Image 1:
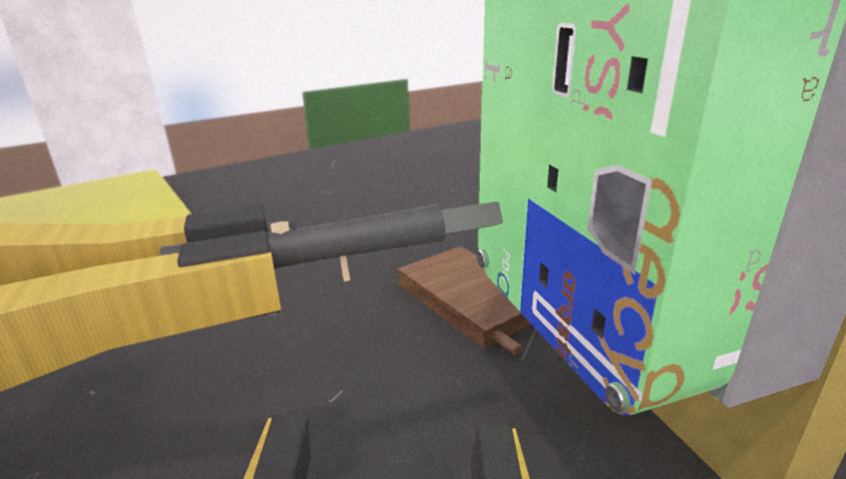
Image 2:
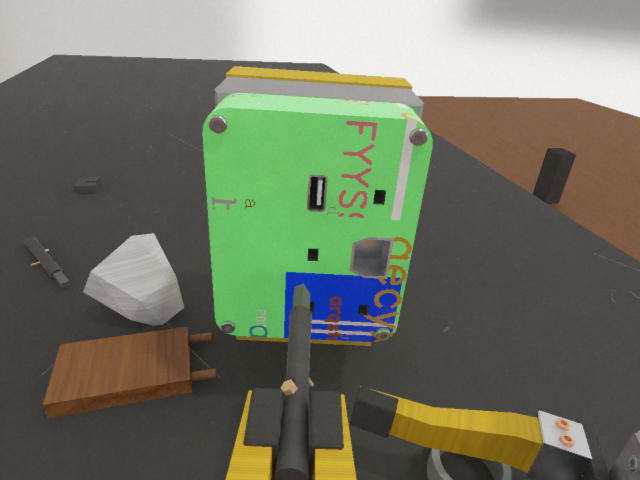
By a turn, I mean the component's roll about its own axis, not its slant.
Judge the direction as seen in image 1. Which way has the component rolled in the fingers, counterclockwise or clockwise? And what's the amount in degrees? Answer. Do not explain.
29° counterclockwise
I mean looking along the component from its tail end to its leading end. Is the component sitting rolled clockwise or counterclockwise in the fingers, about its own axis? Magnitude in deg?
29° counterclockwise
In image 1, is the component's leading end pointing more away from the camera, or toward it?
Away
